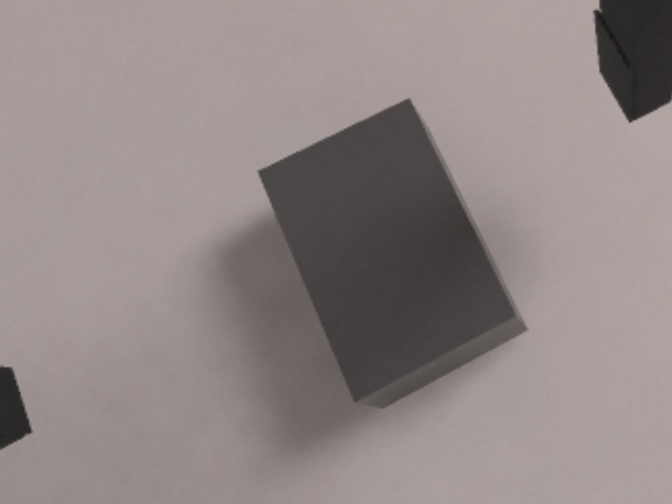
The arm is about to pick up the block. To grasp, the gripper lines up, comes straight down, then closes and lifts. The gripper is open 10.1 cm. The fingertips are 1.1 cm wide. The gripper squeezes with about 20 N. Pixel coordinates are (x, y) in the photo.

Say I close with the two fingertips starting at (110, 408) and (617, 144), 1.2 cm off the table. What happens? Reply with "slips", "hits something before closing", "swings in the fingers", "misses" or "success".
success
